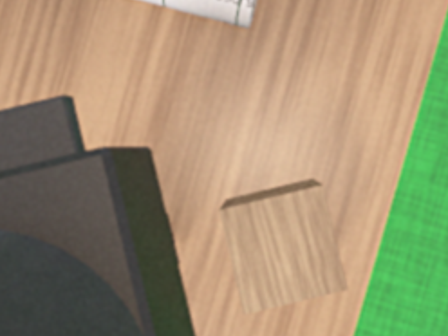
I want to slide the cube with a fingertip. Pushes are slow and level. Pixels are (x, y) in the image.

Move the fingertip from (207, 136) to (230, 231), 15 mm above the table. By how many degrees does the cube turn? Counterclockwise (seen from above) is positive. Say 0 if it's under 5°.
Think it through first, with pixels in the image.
In the image, it goes mostly down.
The center of mass is at (281, 240).
The push's line passes left of the center of mass.
Pushing down, left of the center of mass, turns it counterclockwise.
Answer: 32
